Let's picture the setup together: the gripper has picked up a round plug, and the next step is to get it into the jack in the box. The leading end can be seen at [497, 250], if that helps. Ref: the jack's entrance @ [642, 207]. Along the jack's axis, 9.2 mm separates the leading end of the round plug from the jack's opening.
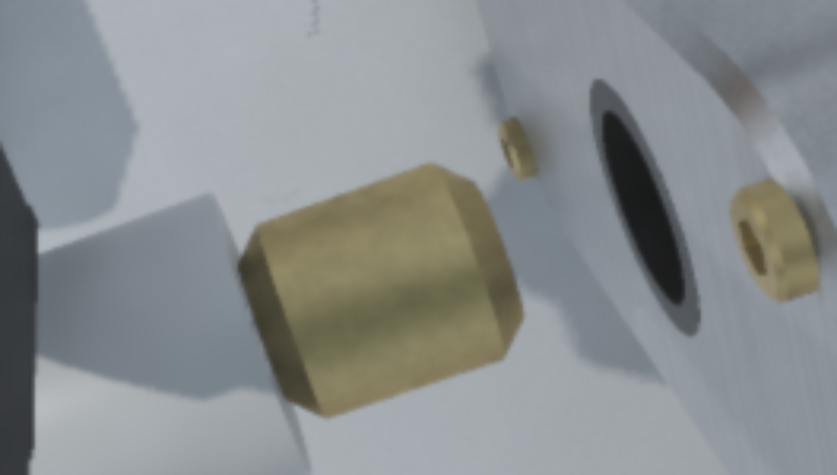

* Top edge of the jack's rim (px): [606, 111]
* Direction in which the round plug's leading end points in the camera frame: [0.93, -0.33, -0.16]
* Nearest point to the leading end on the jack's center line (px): [490, 260]
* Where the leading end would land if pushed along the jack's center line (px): [657, 194]
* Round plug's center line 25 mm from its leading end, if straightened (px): [84, 392]
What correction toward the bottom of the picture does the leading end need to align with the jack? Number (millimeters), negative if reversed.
0.4
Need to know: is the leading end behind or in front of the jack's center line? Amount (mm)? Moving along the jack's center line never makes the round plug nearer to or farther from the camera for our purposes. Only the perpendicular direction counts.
In front, 5.2 mm
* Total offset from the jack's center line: 5.2 mm
